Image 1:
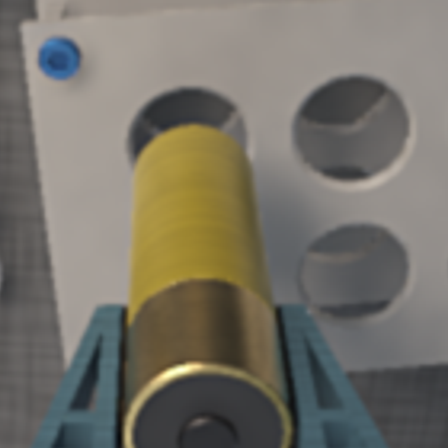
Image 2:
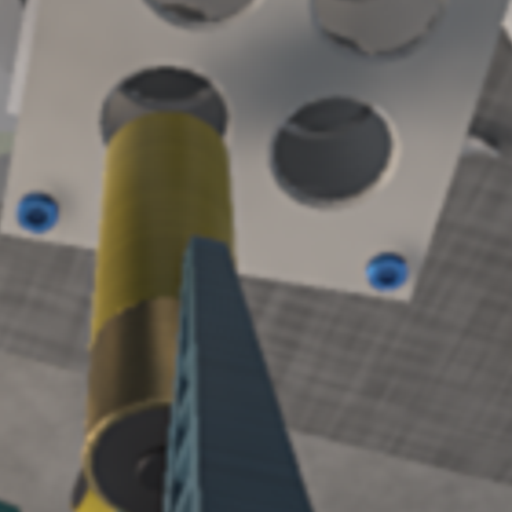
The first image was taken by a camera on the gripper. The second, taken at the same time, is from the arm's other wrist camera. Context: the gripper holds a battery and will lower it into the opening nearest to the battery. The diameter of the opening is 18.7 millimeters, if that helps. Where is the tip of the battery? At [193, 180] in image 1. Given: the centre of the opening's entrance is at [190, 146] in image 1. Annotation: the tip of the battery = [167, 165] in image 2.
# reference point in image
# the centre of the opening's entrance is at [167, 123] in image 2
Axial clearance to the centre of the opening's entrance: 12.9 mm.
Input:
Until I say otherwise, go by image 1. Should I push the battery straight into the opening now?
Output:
Yes. It's lined up and straight, so push it straight in.
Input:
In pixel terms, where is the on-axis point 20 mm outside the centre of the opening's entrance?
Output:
[193, 200]
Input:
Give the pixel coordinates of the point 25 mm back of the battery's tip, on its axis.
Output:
[198, 259]
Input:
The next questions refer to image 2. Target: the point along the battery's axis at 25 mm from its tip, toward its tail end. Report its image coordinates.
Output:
[166, 261]
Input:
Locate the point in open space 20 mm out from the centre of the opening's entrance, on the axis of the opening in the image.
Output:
[166, 192]
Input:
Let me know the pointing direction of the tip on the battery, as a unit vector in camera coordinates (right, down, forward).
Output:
[-0.03, -0.47, 0.88]
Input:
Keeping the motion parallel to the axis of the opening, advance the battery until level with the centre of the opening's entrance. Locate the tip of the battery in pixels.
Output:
[167, 122]
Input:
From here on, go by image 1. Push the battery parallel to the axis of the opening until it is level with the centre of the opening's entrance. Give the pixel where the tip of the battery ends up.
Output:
[191, 145]
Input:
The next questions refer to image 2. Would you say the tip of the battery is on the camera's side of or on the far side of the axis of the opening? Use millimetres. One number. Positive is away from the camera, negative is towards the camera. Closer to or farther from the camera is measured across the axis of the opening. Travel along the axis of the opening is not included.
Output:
0
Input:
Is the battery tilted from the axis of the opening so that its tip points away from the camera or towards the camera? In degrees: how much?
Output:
0 degrees
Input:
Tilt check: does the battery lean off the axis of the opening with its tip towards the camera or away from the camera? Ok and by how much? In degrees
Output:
0 degrees
